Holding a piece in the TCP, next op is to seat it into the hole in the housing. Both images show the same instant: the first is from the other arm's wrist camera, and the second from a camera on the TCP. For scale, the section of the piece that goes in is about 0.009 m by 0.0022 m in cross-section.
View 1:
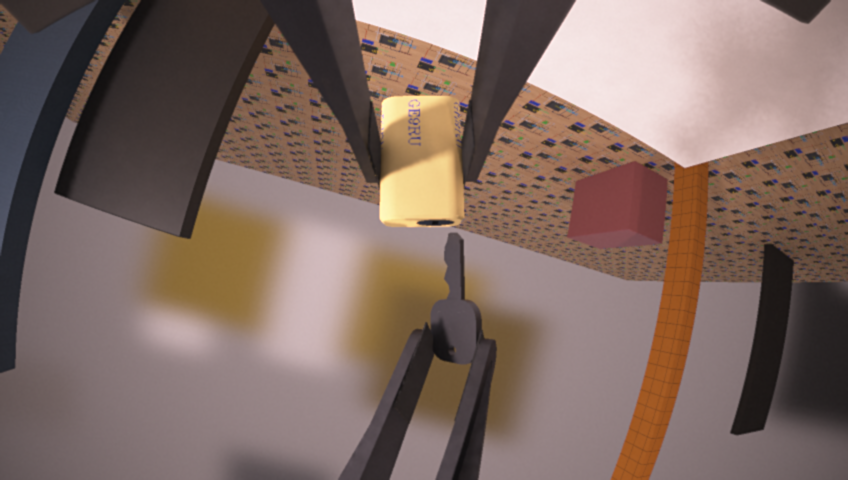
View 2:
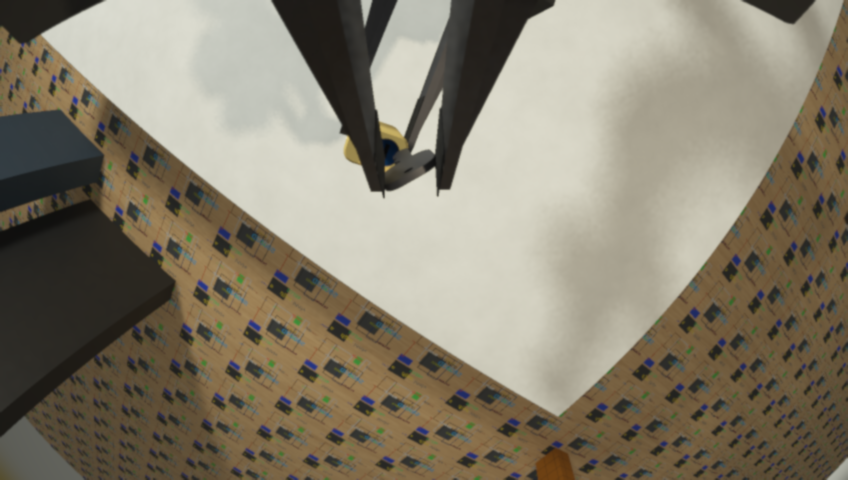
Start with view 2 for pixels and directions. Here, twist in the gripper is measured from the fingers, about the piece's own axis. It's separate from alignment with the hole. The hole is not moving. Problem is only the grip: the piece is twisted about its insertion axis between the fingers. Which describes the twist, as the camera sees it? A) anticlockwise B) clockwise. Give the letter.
A

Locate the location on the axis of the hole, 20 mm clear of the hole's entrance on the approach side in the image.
(387, 159)

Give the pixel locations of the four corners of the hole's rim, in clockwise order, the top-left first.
(385, 143), (390, 144), (384, 161), (379, 160)

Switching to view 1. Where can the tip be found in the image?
(453, 232)

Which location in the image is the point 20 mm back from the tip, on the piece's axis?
(454, 285)

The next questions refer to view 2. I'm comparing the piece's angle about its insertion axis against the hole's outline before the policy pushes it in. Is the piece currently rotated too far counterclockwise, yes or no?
No.

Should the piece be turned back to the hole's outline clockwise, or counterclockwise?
counterclockwise

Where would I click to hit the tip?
(399, 153)

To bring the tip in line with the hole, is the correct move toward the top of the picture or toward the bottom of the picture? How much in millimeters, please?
0.3 mm down

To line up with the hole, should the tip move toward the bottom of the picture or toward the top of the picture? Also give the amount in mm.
0.3 mm down

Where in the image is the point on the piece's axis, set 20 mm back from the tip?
(404, 160)

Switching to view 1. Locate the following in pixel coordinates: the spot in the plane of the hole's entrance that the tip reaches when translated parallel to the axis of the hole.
(452, 221)

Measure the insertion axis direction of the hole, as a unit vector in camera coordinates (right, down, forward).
[-0.01, -0.99, 0.12]

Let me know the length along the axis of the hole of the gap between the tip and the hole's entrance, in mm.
4.4

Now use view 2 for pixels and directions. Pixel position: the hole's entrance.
(385, 152)

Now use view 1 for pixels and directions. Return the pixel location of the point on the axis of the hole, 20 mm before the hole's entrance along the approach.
(436, 274)

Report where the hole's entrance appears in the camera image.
(435, 222)

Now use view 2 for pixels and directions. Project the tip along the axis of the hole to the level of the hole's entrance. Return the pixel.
(399, 151)
